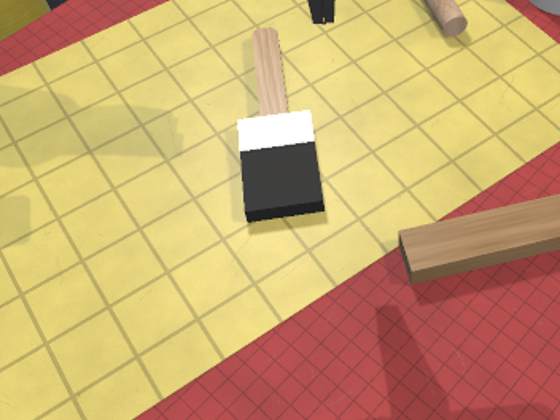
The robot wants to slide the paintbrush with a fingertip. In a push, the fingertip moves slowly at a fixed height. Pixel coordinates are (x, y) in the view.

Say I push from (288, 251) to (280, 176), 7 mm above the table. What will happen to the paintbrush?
It slides along with almost no turn.

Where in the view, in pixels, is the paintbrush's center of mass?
(276, 130)

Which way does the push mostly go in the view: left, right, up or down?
up
